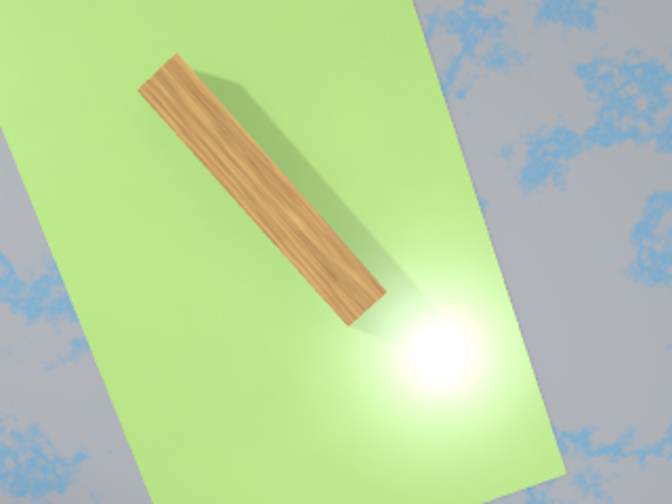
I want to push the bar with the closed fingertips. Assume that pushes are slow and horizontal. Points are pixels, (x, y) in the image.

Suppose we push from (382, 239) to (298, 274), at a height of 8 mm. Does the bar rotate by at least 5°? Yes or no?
Yes
